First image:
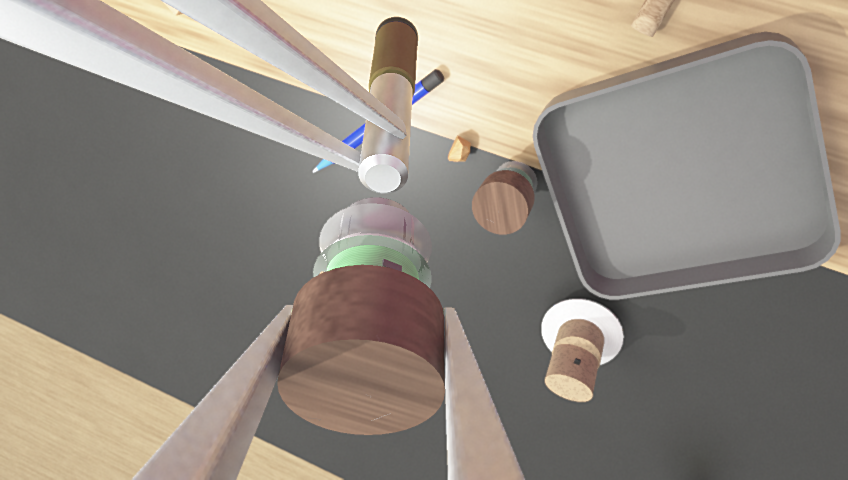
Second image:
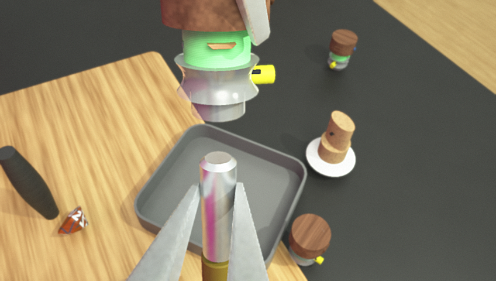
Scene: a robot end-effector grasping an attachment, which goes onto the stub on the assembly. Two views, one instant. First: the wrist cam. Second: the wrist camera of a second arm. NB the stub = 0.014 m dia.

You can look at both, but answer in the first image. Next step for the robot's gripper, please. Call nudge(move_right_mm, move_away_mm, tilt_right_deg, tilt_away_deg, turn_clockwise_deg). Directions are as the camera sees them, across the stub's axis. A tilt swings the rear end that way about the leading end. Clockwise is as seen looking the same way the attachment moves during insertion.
nudge(0.1, -0.3, 0, 1, 0)
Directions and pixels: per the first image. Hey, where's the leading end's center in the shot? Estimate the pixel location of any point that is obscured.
(377, 224)
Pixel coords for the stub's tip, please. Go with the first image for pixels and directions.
(382, 178)
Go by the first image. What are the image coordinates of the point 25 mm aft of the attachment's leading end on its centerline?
(370, 297)
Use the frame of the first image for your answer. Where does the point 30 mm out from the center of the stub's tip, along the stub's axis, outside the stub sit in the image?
(375, 254)
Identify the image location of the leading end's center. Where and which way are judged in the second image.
(218, 111)
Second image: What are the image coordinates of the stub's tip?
(218, 157)
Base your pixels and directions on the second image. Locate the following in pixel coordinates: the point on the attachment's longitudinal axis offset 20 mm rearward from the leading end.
(217, 55)
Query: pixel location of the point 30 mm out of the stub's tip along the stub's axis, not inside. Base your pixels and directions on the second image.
(217, 81)
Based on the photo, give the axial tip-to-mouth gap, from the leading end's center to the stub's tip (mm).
19 mm
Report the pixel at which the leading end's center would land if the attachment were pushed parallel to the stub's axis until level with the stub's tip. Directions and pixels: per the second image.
(218, 157)
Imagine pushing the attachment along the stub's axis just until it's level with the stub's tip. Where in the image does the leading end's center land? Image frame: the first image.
(382, 179)
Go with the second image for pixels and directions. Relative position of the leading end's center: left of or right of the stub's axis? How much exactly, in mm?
0 mm
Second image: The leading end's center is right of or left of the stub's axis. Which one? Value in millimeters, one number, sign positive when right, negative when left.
0
